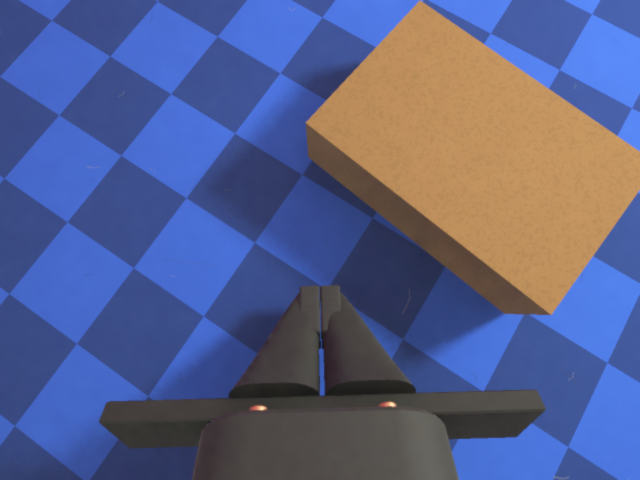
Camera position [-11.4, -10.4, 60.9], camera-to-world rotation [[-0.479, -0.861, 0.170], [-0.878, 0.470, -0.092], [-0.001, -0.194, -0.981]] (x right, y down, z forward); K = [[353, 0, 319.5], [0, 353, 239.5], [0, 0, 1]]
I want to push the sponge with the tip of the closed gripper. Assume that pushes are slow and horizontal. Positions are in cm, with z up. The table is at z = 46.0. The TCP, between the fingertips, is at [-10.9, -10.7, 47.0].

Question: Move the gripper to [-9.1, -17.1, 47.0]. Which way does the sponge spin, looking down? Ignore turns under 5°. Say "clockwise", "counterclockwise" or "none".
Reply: none

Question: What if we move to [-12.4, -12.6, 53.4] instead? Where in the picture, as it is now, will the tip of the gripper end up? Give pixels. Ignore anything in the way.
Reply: [433, 300]

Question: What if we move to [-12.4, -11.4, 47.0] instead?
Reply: [354, 321]
